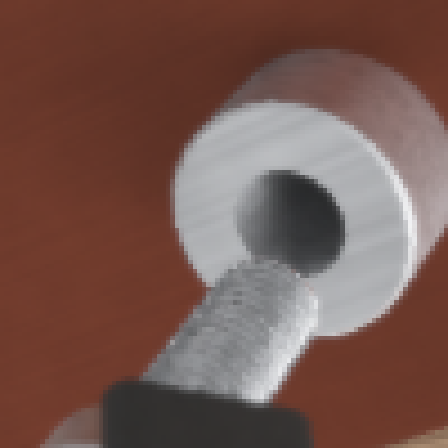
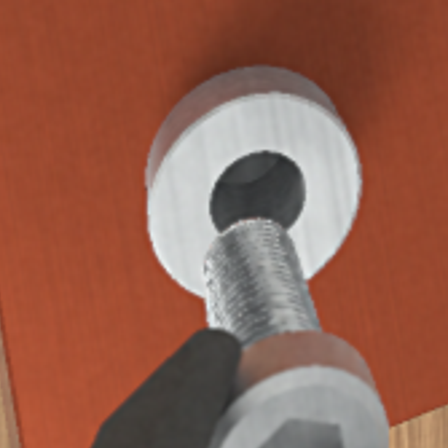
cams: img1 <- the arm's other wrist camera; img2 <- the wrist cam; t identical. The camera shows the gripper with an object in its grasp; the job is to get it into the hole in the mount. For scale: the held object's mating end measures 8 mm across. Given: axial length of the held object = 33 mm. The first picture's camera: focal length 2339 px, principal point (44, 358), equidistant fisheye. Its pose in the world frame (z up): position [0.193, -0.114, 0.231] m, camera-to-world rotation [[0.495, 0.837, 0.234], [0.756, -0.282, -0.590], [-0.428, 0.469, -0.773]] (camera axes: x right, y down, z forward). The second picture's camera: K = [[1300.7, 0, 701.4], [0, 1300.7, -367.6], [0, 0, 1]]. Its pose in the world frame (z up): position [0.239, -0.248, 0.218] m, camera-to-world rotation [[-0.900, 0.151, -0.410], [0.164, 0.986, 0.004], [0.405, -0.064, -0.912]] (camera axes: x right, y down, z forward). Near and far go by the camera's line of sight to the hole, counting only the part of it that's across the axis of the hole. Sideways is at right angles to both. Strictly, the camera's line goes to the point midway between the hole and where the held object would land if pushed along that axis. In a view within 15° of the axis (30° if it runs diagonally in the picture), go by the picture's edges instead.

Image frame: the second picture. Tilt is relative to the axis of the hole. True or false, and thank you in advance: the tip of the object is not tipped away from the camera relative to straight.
True

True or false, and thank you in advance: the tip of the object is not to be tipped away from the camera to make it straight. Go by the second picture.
False

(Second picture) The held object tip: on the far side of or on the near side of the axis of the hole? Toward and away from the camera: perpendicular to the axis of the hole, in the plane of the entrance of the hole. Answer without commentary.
Far side

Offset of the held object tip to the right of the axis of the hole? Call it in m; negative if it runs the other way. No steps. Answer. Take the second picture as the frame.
-0.002
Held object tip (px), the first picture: (267, 305)
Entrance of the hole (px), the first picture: (290, 224)
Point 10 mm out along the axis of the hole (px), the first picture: (242, 282)
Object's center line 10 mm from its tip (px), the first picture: (221, 369)
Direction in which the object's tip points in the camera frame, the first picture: [0.39, -0.45, 0.80]
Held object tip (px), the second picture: (248, 261)
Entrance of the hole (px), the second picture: (258, 198)
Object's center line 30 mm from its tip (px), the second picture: (291, 446)
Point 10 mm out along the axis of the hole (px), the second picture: (269, 235)
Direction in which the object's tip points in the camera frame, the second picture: [-0.41, 0.02, 0.91]
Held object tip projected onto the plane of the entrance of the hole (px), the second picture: (239, 219)
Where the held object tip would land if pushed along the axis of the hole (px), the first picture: (317, 241)
